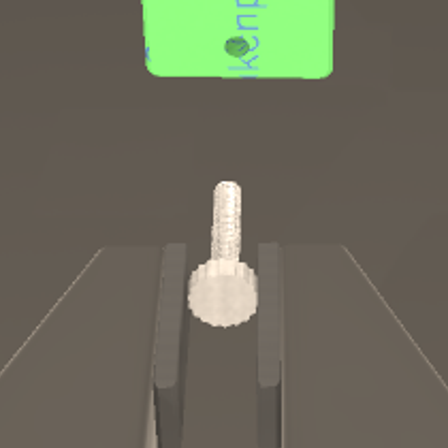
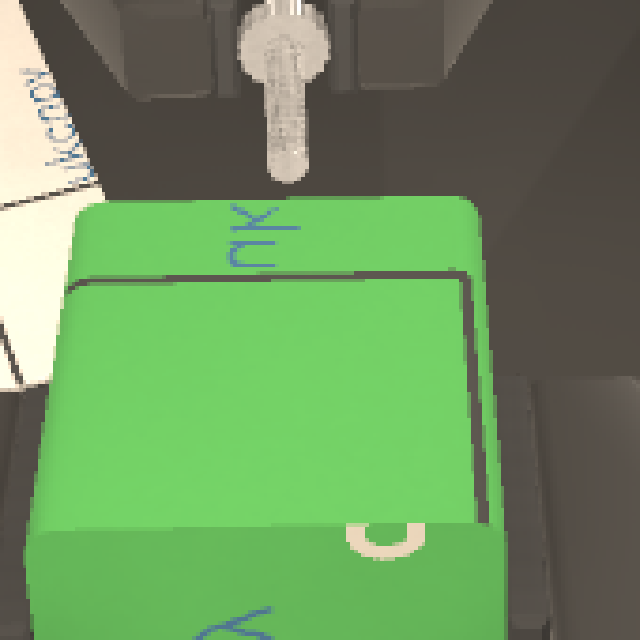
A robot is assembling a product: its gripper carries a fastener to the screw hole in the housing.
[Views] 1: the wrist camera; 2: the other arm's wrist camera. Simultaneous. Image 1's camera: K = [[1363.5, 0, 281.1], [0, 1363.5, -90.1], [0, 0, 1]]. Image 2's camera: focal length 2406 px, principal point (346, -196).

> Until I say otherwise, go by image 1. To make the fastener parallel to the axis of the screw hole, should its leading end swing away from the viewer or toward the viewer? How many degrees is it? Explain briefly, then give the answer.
Leading end at (227, 190)
10 mm back along its center line: (225, 253)
If it were straight, that would be at (221, 254)
The difference has a component of 1.1 px toward the viewer
At about 7.14 px/mm, that's 1.1 / 7.14 = 0.2 mm
Its rear end leans asin(0.2 / 10) = 1° that way, so its leading end points away from the viewer
Final answer: toward, 1 degree
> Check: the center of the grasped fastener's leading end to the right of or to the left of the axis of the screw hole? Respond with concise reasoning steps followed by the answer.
Leading end at (227, 190), screw hole at (236, 47)
Gap along the axis ≈ 26.4 mm
Pushed straight in, it lands at (241, 53)
Its miss has a component of 5.0 px to the right
Scale that way ≈ 7.8 px/mm
Offset = 5.0 / 7.8 = 0.6 mm
Final answer: right
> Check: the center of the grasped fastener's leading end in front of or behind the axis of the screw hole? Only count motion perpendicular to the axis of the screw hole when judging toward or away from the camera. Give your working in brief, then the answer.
Image 1: leading end at (227, 190), screw hole at (236, 47)
Image 2: leading end at (288, 167), screw hole at (288, 410)
Let g be the gap along the axis, d the offset away from image 1's camera, and s the offset to the right in image 1
s ≈ 0.6 mm
In image 1 it looks 15.9 mm out along the axis: 0.57 g + 0.82 d = 15.9
In image 2 it looks 17.2 mm out along the axis: 0.68 g - 0.72 d - 0.11 s = 17.2
Solving: g = 26.5 mm, d = 1.0 mm
Final answer: behind
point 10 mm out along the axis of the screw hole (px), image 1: (232, 94)
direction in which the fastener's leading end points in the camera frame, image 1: [-0.01, -0.48, 0.88]
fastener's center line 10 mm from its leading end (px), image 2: (285, 86)
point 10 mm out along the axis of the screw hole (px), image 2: (291, 305)
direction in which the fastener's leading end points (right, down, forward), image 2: [0.04, 0.49, -0.87]
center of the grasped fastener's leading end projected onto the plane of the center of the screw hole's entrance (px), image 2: (280, 423)
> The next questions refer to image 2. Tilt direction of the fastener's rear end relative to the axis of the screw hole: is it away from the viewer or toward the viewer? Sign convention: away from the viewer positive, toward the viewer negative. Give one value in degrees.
-1
